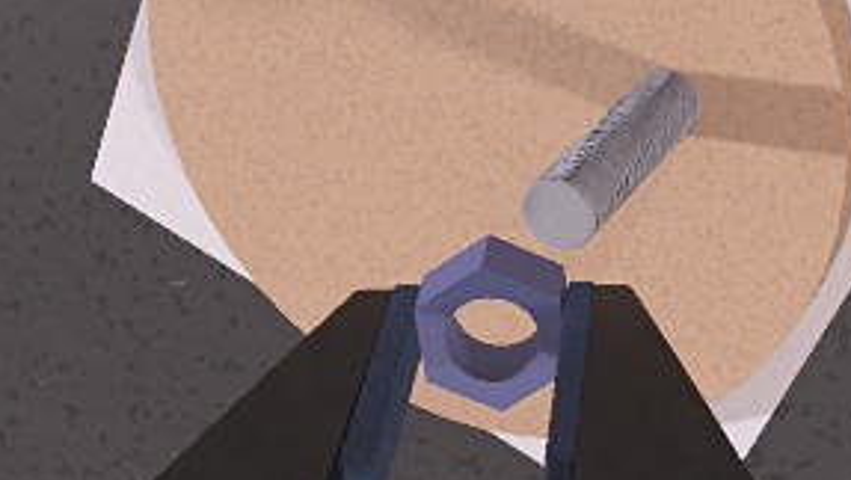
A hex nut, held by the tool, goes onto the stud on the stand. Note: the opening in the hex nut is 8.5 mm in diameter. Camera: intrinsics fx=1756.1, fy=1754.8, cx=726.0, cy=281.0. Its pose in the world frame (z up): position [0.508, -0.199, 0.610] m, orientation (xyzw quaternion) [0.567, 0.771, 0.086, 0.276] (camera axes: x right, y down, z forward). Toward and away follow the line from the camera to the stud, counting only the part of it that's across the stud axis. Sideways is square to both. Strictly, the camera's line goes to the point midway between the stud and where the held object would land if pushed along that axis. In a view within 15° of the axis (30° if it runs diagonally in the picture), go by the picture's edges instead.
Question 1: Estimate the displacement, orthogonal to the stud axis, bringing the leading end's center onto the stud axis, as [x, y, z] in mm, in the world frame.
[-2.7, -0.8, 0.0]

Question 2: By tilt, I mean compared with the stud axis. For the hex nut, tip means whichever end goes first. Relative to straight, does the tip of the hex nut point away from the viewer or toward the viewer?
away

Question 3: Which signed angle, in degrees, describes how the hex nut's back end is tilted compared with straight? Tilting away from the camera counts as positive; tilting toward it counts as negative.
-14°

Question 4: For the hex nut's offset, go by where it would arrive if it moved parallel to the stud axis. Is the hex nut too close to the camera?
No.

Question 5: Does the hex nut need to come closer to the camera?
Yes.

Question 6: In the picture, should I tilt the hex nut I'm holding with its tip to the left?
No

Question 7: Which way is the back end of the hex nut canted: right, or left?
It's canted right.

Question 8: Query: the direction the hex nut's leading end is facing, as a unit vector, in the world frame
[0.09, -0.34, -0.94]

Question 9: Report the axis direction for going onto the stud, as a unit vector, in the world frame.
[0.00, 0.00, -1.00]

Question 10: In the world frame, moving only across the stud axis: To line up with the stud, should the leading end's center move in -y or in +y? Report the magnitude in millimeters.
0.8 mm -y

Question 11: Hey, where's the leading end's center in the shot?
(499, 304)

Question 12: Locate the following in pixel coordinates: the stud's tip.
(556, 215)

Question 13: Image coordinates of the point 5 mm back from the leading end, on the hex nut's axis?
(494, 331)

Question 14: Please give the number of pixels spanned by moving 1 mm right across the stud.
10.3

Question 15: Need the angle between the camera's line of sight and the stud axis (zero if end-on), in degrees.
36

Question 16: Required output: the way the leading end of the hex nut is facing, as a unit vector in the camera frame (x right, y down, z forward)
[-0.02, -0.46, 0.89]

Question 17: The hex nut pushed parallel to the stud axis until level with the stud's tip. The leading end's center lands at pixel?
(560, 241)
